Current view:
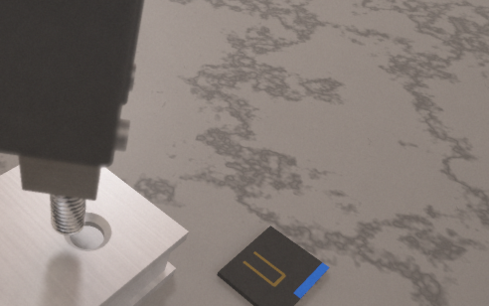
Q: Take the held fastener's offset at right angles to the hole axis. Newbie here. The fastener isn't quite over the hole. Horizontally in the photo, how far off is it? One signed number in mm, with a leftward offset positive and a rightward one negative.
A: +5.7 mm
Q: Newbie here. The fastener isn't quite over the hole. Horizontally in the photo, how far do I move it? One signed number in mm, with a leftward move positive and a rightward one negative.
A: -5.7 mm
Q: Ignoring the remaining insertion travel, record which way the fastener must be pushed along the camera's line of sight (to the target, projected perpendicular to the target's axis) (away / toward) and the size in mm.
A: Away, 2.2 mm
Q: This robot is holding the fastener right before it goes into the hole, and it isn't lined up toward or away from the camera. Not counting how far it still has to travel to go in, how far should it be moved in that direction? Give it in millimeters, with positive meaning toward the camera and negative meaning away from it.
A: -2.2 mm
